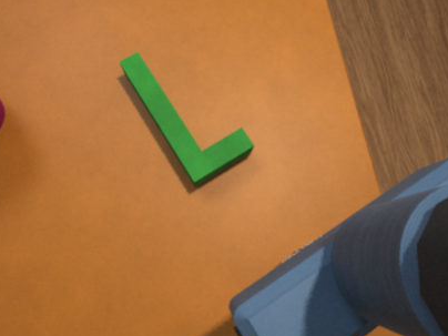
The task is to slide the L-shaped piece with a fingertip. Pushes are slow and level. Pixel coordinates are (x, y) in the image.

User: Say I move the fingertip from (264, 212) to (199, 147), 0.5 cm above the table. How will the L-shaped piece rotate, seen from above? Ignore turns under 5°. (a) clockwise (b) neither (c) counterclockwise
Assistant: b
